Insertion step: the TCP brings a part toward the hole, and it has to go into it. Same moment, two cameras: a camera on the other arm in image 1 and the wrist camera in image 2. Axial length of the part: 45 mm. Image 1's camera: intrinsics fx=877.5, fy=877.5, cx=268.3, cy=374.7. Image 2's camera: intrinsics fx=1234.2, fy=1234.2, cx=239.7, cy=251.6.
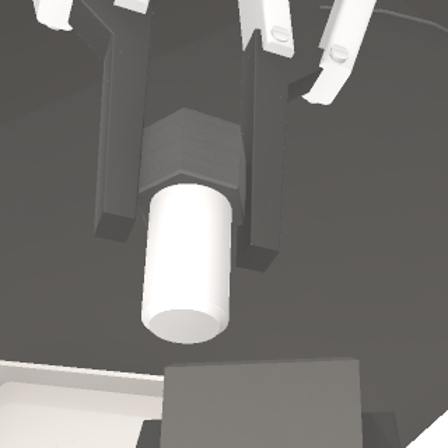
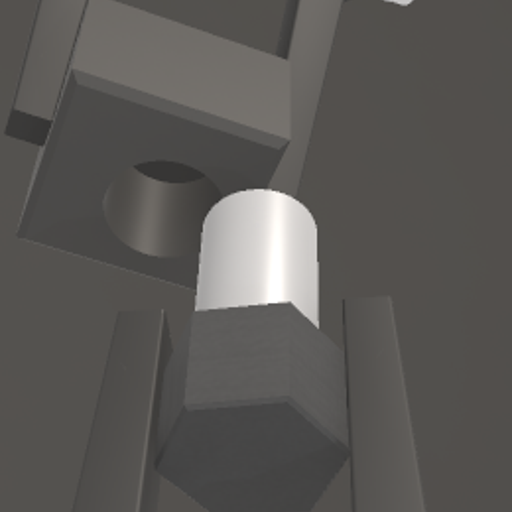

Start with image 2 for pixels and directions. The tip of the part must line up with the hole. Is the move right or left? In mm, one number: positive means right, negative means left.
-15
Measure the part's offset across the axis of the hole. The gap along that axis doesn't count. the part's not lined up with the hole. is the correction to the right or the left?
to the left
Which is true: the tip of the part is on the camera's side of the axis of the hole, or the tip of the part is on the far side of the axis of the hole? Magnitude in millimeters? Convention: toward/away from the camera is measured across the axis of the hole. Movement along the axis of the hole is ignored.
Camera's side, 7 mm
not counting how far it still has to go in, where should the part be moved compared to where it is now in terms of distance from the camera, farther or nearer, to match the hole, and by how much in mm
farther, 7 mm
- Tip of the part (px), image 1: (184, 326)
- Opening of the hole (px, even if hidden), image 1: (252, 400)
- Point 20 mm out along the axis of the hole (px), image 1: (253, 312)
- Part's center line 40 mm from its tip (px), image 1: (193, 162)
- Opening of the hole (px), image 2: (164, 210)
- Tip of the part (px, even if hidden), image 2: (259, 227)
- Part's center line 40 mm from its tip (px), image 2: (251, 434)
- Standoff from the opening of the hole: 11 mm
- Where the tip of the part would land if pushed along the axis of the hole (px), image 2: (261, 182)
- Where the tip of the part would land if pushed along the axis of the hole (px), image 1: (182, 379)
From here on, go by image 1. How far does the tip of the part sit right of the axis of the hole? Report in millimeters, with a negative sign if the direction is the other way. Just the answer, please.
-14
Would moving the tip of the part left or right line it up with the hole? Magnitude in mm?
Right, 14 mm
